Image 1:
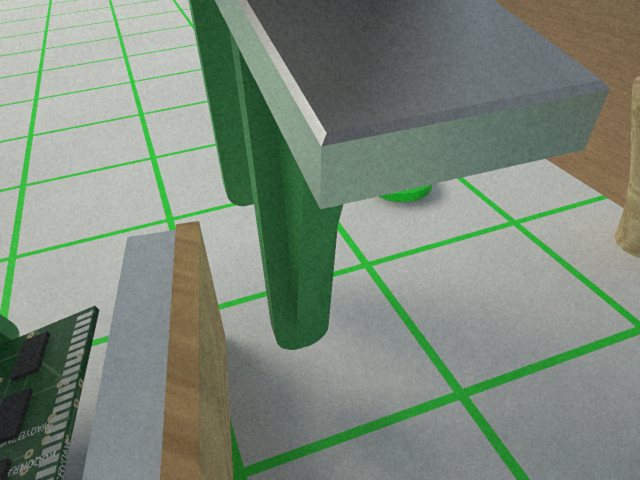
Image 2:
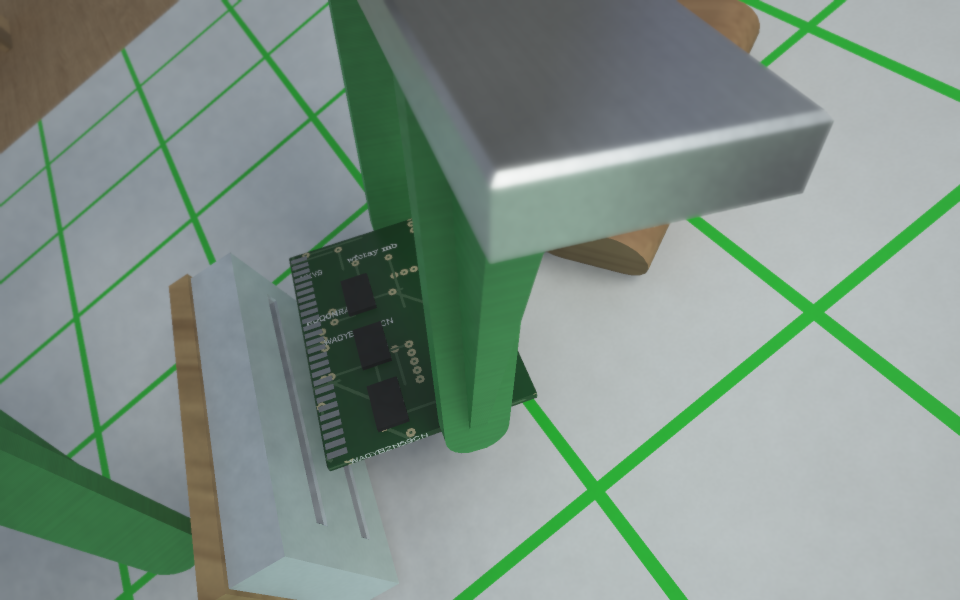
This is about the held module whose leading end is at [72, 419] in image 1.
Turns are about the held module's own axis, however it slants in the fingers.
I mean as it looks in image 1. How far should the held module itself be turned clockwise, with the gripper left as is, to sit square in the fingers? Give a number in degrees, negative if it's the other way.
-2
